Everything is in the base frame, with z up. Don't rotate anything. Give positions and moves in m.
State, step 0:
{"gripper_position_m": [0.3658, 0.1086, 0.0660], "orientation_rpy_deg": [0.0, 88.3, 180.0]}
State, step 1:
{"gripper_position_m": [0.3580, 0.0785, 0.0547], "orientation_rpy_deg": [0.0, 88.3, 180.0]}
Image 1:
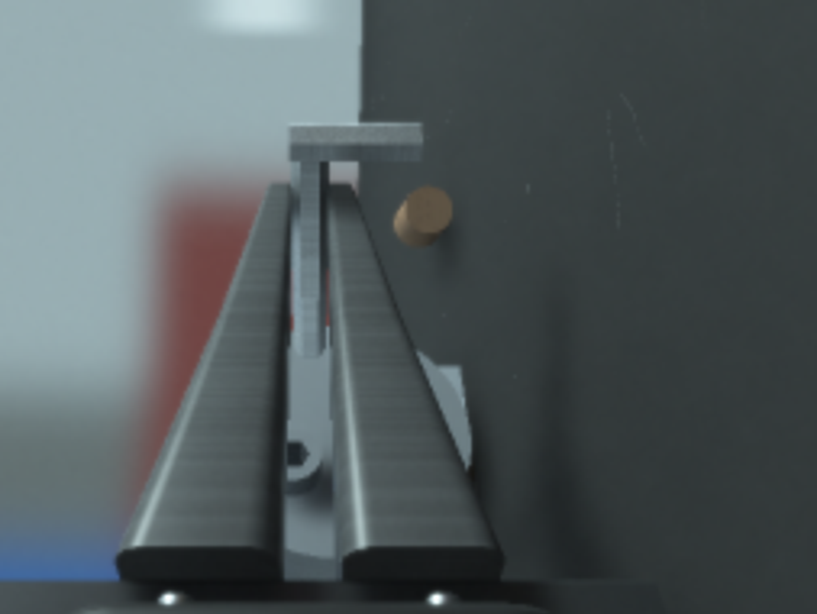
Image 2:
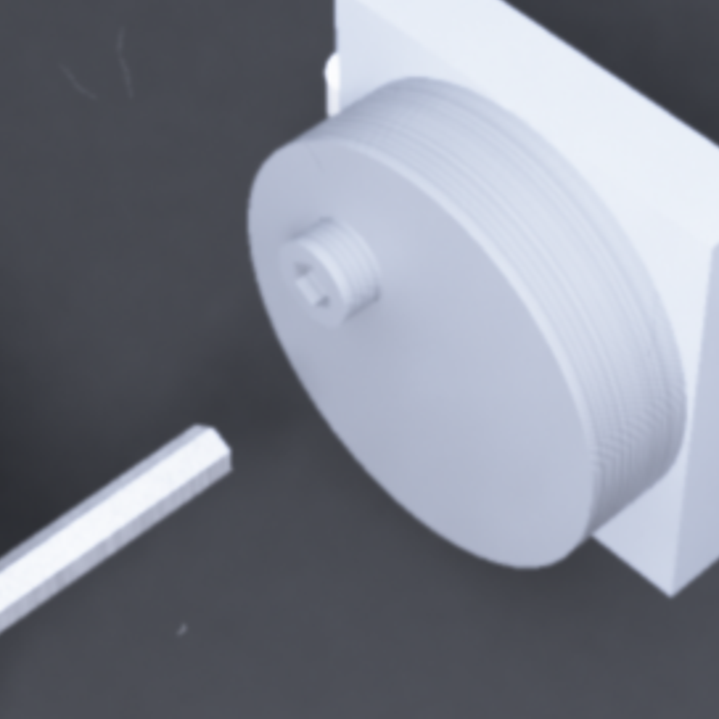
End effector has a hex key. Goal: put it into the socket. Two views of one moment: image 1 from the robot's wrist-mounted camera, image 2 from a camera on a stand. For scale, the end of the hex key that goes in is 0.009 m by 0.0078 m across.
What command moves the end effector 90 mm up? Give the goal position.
[0.3580, 0.0785, 0.1447]

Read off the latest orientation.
[0.0, 88.3, 180.0]

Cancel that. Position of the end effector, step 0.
[0.3658, 0.1086, 0.0660]
